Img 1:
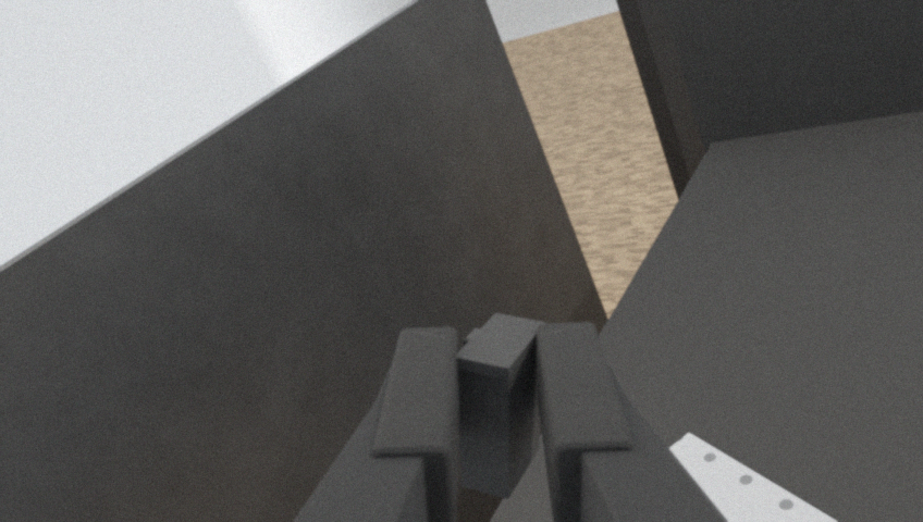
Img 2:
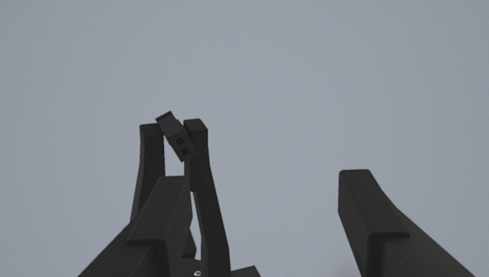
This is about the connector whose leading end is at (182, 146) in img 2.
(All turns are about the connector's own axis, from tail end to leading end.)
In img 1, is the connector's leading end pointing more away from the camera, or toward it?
away
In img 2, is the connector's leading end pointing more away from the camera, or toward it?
toward
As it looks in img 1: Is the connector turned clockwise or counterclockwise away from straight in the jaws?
clockwise
